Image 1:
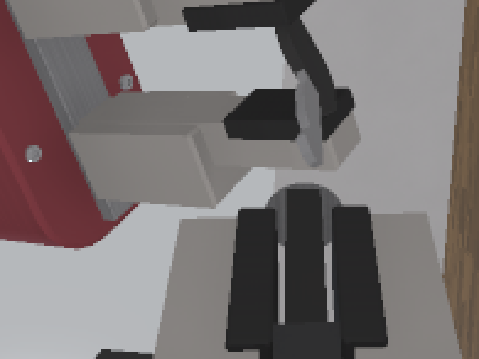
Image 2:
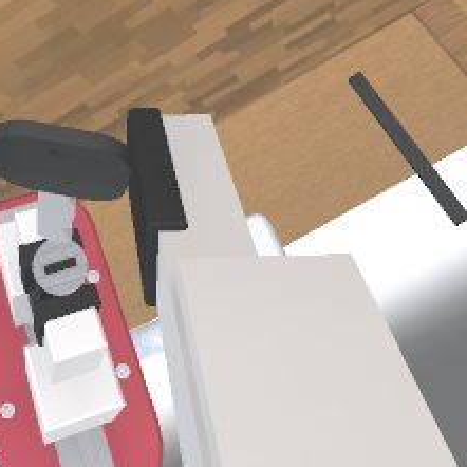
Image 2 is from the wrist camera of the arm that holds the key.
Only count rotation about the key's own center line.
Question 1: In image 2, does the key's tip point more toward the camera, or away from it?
Away
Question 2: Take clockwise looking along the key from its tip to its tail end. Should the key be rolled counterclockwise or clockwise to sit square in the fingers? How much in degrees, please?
Clockwise, 12°
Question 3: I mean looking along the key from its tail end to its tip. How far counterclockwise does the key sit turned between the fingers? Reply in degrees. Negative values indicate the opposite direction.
-12
